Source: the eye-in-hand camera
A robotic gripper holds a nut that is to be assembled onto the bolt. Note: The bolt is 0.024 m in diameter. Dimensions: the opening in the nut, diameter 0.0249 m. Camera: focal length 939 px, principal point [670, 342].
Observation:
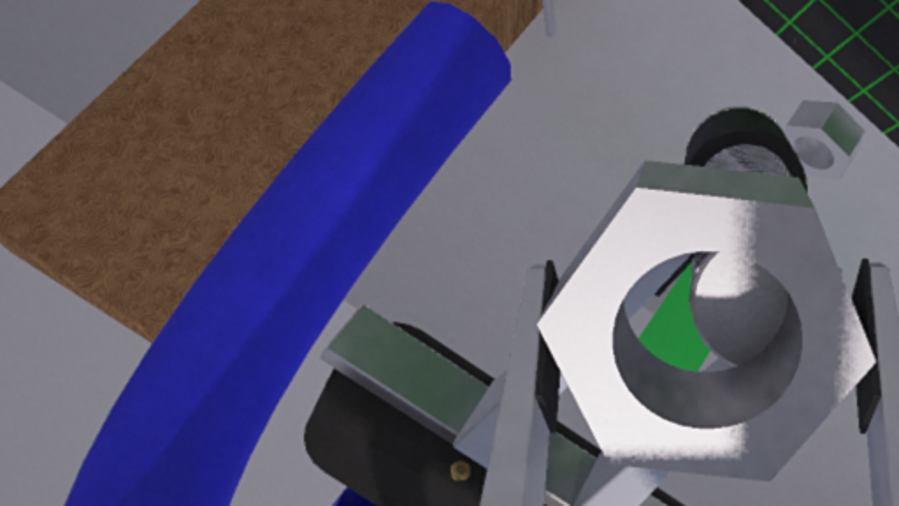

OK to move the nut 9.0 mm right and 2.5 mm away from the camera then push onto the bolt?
Yes. It's already straight, so go ahead.

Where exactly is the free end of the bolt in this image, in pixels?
[766, 304]

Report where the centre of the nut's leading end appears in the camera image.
[705, 295]

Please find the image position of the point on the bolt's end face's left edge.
[695, 311]

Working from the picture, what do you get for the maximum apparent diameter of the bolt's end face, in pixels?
144 px

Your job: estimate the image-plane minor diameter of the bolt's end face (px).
136 px

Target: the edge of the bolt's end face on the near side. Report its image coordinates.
[760, 234]

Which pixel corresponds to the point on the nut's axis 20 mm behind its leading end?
[706, 342]

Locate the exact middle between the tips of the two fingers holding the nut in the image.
[706, 282]

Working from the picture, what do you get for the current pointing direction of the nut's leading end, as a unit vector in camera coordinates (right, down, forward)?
[0.03, -0.35, 0.94]

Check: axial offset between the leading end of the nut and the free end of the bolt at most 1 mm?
Yes

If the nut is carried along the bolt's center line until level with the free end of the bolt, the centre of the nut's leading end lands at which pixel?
[705, 294]

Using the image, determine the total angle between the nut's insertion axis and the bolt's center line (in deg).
1°
